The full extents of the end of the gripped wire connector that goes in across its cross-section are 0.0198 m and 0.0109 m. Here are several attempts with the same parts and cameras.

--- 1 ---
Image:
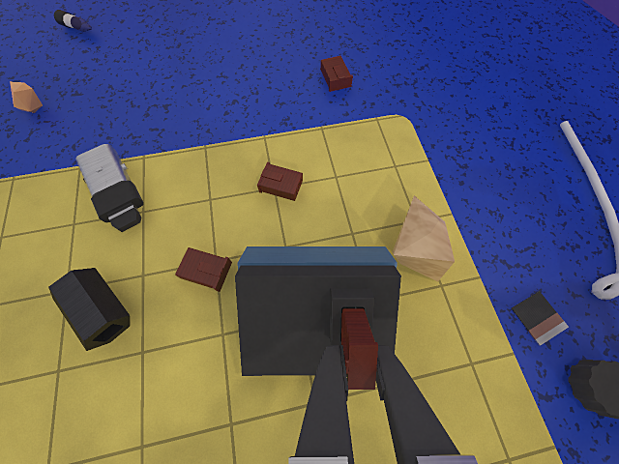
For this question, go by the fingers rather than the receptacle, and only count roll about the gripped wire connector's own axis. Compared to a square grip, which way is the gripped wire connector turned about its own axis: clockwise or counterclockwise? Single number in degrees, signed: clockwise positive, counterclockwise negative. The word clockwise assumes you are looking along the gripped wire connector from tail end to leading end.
0.0
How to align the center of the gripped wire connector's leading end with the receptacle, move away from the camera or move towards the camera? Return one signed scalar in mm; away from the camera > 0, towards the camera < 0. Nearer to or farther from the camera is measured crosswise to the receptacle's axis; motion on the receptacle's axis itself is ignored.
0.0
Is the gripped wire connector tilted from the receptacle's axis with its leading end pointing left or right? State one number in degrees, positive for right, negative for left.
0.0
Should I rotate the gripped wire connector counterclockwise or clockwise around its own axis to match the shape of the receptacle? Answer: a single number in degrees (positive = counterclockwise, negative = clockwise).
0.0
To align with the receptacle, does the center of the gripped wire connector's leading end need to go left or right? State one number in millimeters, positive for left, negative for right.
0.0
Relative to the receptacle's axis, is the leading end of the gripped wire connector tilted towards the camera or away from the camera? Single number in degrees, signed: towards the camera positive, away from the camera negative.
0.0
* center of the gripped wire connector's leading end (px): (352, 326)

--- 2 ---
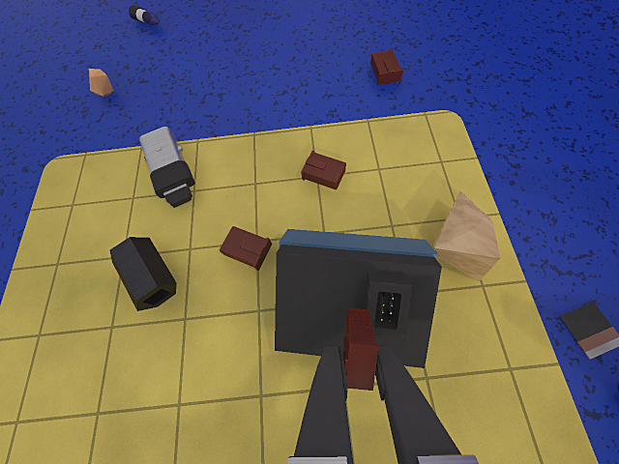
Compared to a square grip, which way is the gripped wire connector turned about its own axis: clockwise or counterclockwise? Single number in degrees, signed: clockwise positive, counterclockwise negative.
+2.4
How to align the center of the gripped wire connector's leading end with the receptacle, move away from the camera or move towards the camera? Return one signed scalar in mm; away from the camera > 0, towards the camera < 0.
-4.1
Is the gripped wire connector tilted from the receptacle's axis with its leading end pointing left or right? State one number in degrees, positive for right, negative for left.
-2.0
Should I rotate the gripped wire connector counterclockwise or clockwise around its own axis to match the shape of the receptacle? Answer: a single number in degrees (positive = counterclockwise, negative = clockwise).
-0.1
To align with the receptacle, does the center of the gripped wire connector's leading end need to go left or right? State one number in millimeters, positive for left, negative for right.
-16.0
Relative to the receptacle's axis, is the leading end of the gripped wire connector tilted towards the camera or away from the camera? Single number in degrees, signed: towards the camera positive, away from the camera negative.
+0.7
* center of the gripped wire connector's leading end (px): (356, 326)

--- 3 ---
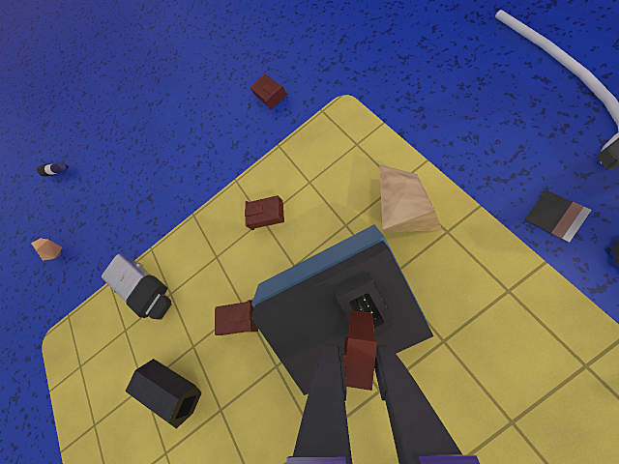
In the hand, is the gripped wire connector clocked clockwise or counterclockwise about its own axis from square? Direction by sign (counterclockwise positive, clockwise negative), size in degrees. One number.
-3.6
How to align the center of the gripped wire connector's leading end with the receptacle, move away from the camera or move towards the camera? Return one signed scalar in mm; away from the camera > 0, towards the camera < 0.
-2.5
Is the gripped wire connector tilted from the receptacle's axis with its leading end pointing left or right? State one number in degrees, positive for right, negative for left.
+6.6
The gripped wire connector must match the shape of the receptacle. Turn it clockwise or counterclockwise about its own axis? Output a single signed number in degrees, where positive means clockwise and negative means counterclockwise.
-31.8
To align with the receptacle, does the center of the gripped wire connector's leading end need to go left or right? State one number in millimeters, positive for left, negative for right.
-6.2
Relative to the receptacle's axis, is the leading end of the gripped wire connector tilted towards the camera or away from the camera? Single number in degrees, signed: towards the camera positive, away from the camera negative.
-9.2
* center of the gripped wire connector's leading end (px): (359, 330)

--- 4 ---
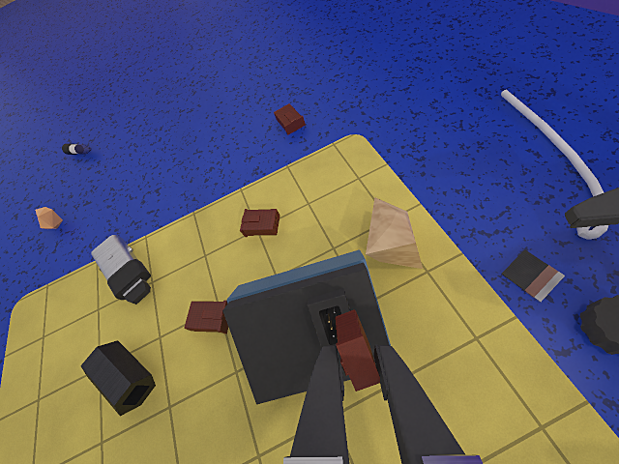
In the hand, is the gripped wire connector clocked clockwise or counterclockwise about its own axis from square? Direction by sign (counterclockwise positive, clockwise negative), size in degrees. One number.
+22.5
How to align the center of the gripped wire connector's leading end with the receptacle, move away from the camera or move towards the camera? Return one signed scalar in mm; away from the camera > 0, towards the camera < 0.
+1.3
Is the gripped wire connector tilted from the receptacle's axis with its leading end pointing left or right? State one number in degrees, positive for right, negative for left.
0.0
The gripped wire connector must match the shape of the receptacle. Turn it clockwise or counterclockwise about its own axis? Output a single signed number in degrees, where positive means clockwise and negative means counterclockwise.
+5.3
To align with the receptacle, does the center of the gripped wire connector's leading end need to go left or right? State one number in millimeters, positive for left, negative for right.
+8.8
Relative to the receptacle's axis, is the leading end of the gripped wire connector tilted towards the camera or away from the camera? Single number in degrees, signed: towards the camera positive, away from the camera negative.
0.0
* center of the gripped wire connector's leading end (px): (352, 330)

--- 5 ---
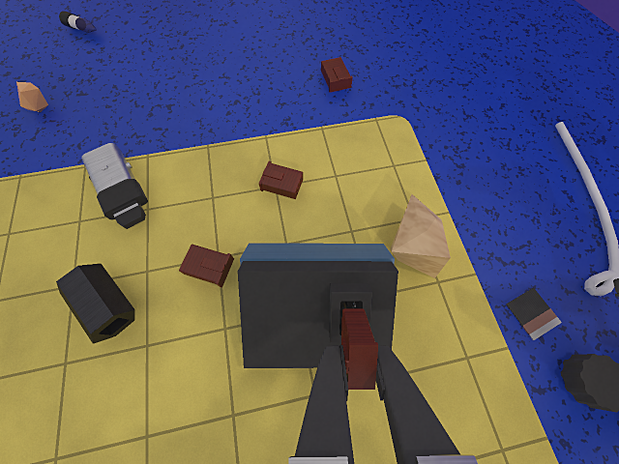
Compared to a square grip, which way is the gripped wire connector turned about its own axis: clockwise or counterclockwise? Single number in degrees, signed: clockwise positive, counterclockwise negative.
+0.2
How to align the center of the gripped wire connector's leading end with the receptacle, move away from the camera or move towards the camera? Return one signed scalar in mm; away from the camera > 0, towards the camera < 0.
-0.1
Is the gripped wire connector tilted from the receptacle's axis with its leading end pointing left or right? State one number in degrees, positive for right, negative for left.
+0.1
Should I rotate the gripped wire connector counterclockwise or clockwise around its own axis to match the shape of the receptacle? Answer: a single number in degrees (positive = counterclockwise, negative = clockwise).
0.0
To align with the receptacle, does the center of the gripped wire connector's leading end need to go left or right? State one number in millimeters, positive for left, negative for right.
0.0
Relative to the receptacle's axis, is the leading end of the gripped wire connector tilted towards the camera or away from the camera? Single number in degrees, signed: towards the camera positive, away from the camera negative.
0.0
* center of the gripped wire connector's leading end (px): (352, 326)

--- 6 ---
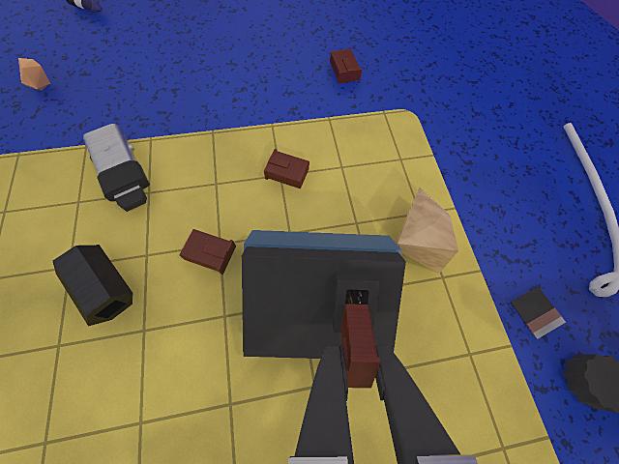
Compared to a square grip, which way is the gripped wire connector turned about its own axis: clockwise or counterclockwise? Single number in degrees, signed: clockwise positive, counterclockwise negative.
+2.1
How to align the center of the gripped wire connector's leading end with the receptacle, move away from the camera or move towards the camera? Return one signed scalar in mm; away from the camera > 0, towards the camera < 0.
-0.6
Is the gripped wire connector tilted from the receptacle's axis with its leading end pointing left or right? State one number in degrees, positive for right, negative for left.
+6.4
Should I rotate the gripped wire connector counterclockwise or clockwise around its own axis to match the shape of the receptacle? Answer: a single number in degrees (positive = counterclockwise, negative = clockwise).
-0.2
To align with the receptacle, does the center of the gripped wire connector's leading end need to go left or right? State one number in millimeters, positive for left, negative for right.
-2.1
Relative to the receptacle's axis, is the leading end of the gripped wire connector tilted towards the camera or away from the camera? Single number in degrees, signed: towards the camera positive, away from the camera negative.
+20.5
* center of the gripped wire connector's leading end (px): (354, 316)

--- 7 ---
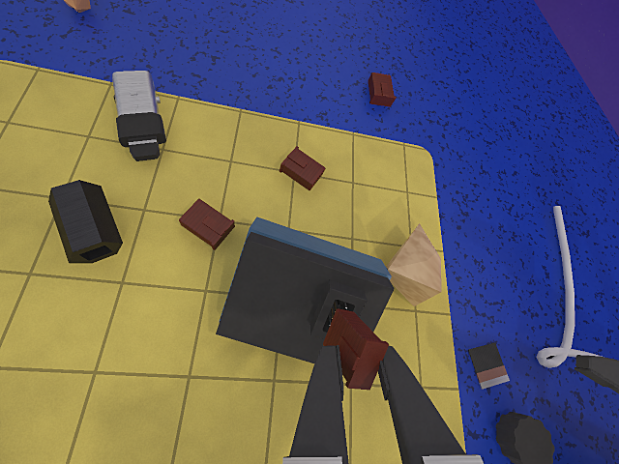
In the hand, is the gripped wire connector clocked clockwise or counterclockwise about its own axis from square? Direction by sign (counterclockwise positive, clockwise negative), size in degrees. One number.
-21.8
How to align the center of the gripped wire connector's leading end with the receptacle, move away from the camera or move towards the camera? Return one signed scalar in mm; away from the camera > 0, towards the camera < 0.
+1.9
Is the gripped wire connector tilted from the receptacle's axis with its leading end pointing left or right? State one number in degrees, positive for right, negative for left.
-19.6
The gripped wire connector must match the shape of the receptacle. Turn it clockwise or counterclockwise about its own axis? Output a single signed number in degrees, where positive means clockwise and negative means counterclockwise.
-2.2
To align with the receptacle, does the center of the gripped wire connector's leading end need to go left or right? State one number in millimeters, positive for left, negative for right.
-0.8
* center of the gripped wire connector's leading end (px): (338, 328)

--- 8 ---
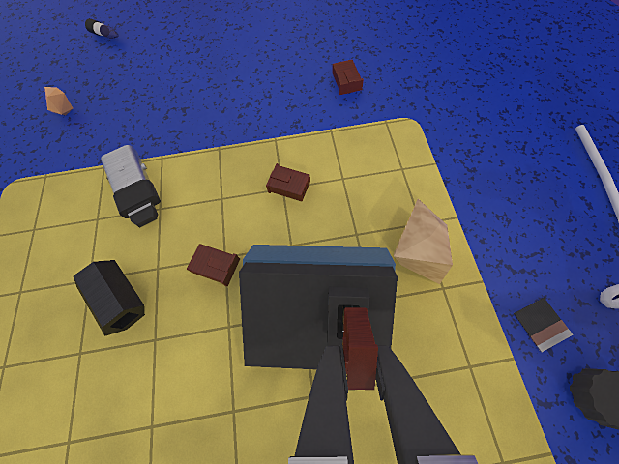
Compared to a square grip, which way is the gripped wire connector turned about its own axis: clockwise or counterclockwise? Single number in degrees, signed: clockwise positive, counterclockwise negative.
-0.2
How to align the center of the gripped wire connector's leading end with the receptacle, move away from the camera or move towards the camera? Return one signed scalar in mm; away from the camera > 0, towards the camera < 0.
+3.0
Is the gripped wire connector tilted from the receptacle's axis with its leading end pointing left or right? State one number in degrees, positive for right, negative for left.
-0.8
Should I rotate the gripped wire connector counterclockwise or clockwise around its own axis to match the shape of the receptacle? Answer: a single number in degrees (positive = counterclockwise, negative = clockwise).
-0.4
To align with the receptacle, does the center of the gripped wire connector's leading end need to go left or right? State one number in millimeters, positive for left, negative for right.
+3.2
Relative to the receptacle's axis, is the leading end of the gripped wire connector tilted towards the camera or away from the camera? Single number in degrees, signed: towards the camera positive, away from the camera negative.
+3.0
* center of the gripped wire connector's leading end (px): (354, 324)
